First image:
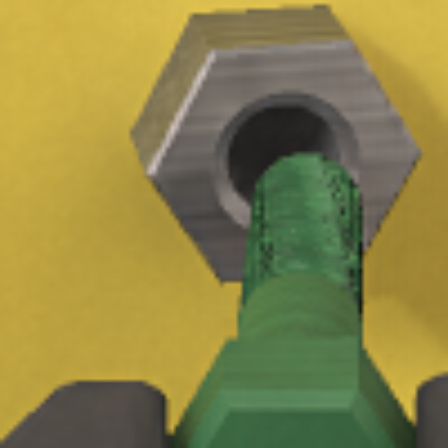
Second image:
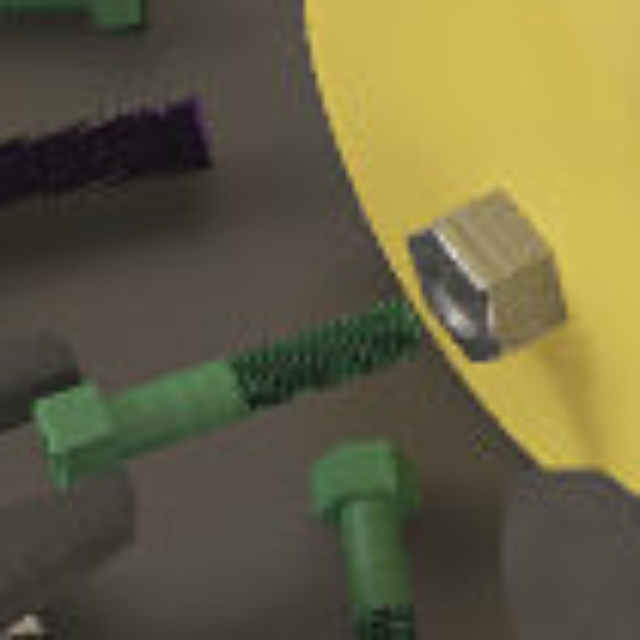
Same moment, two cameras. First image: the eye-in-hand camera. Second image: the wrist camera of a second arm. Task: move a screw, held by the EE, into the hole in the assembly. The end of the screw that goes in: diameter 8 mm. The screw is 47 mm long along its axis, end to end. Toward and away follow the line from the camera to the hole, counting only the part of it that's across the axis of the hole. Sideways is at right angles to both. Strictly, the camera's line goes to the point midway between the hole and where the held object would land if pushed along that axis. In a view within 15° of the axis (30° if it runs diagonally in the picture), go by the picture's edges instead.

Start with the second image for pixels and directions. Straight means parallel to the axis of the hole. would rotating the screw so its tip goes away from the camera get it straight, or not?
yes
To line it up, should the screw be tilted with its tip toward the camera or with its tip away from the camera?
Tilt it 4.9° with its tip away from the camera.
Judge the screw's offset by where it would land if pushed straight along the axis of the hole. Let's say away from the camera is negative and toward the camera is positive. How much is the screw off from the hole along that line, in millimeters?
-1 mm
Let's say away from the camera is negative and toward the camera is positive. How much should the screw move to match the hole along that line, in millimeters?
+1 mm
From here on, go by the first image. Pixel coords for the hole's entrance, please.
(286, 165)
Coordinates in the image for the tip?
(306, 204)
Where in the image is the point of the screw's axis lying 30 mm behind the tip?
(298, 374)
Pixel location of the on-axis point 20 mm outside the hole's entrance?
(339, 261)
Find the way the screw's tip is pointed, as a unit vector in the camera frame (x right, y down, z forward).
[0.01, -0.44, 0.90]
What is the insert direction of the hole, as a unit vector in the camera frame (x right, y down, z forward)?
[-0.19, -0.43, 0.88]
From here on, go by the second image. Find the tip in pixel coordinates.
(411, 327)
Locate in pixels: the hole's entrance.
(451, 298)
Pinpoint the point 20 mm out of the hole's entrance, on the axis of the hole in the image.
(314, 375)
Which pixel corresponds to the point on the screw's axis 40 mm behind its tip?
(101, 433)
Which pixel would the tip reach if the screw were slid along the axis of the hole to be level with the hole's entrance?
(452, 304)
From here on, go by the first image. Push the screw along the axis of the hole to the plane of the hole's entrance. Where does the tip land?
(291, 176)
